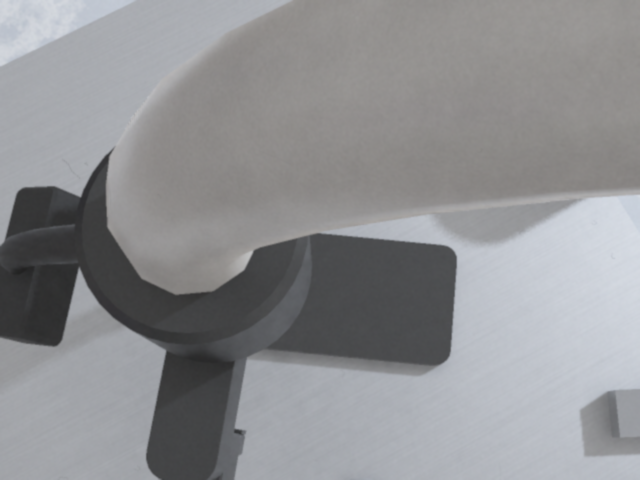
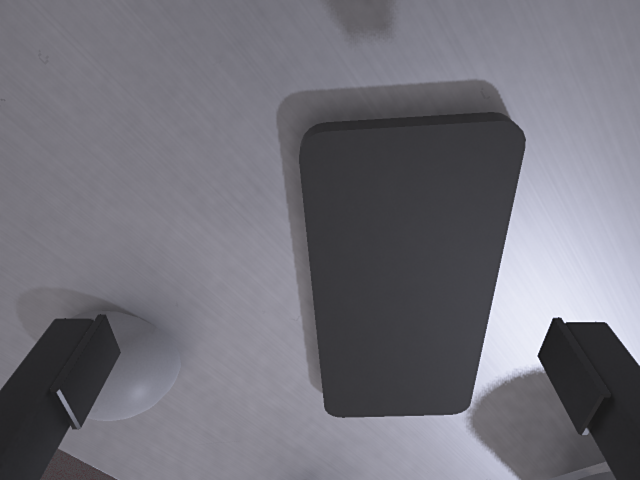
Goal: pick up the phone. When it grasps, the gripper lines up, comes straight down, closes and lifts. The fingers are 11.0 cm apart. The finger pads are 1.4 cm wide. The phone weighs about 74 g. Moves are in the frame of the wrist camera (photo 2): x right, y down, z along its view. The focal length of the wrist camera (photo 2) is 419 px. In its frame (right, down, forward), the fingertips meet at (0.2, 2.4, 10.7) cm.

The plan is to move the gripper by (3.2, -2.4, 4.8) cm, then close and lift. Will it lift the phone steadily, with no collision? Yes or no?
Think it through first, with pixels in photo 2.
Open fingertips: (262, 241) and (560, 241)
Their height above the table: 0.5 cm
Way in: clear.
The fingers overlap it by 0.4 cm from their tips.
Width at the pads: 7.0 cm
Once gripped, the pads press on it head-on.
Weight: about 74 g
Center of mass: (400, 299), 2.9 cm horizontally from the middle of where it's gripped
The pads can hold that.
Answer: Yes

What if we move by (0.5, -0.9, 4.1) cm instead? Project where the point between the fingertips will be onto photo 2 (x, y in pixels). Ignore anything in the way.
(338, 283)

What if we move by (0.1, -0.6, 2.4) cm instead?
(330, 297)
